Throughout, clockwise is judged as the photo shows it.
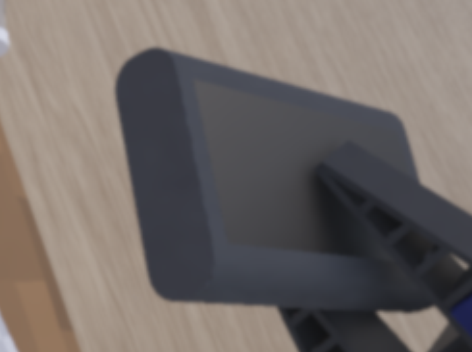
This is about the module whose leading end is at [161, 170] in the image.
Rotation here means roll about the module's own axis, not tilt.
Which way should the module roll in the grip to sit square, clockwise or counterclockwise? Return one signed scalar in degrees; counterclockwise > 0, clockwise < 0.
17.1

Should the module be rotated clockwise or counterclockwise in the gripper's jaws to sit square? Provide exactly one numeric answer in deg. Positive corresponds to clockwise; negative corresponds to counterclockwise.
-17.1
